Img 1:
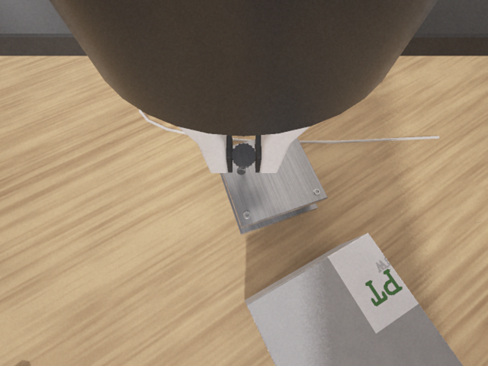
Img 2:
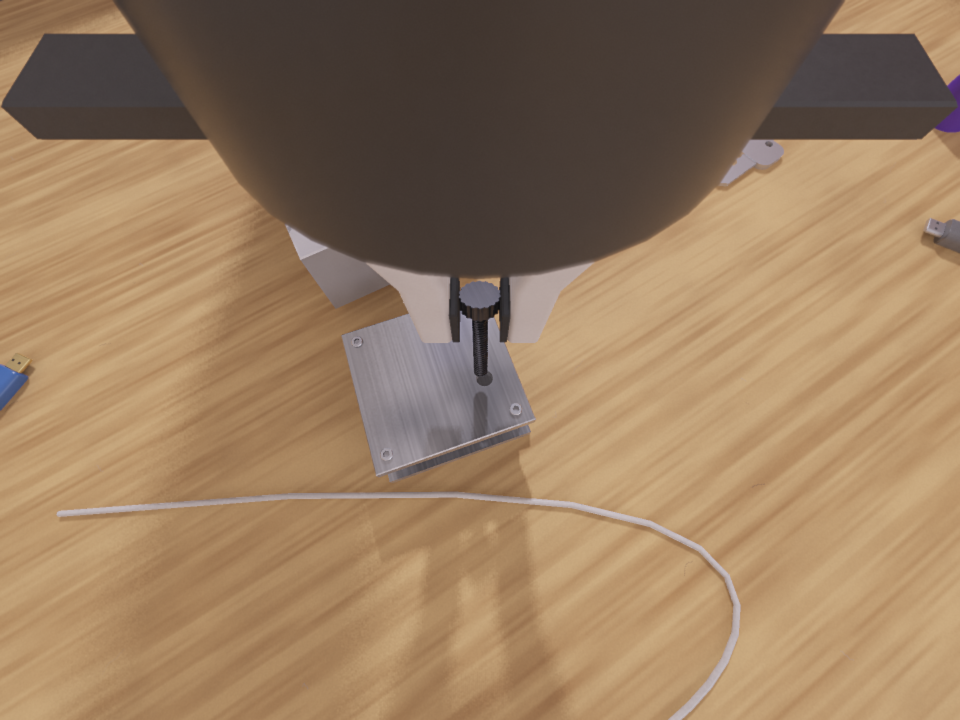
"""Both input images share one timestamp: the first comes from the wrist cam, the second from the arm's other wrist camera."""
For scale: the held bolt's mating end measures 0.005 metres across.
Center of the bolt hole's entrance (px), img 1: (241, 170)
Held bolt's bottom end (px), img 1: (243, 165)
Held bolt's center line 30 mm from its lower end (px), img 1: (243, 156)
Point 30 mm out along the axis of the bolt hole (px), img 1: (242, 146)
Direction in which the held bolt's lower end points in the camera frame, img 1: [-0.01, 0.07, 1.00]
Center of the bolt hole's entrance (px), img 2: (484, 378)
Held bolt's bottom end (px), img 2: (480, 372)
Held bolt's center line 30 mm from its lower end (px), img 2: (479, 307)
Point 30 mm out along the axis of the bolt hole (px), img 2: (482, 345)
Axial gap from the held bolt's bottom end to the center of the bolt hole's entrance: 7.2 mm
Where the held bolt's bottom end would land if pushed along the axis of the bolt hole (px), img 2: (481, 378)
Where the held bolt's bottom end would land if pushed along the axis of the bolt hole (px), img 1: (243, 170)

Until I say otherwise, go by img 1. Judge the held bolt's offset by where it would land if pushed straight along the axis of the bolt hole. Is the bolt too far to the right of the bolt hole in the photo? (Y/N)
Y

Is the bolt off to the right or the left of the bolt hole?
It's off to the right.

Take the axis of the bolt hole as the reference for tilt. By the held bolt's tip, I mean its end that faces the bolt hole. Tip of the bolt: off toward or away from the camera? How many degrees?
Away, 19°

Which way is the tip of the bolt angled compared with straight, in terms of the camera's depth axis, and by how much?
Away from the camera, 19°

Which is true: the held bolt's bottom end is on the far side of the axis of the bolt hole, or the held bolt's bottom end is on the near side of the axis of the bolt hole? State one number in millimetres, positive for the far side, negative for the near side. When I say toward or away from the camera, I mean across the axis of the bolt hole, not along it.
+0.2

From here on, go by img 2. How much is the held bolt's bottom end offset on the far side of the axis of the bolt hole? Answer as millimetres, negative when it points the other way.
-0.1
